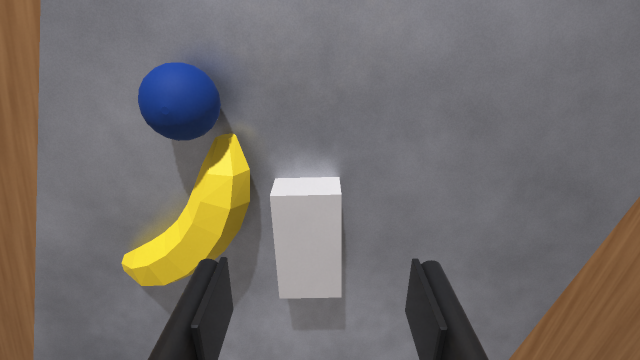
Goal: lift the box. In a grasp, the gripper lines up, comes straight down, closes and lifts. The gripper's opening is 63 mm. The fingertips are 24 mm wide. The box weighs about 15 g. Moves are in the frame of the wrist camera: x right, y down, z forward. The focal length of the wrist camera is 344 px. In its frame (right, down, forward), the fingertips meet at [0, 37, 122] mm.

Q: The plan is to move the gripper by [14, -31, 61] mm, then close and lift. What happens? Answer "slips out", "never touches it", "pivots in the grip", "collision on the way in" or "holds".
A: collision on the way in

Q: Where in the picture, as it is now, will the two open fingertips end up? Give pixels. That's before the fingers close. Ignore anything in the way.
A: [287, 190] and [405, 191]

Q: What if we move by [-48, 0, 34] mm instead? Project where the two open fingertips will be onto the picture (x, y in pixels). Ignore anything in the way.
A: [144, 261] and [283, 262]

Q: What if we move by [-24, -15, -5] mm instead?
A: [157, 244] and [341, 245]

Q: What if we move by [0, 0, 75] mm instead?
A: [264, 244] and [374, 245]

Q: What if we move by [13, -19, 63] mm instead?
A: [285, 212] and [402, 213]

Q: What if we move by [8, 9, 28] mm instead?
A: [264, 285] and [409, 287]

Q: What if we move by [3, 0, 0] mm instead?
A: [238, 283] and [415, 285]

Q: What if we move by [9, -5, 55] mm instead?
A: [276, 241] and [398, 242]
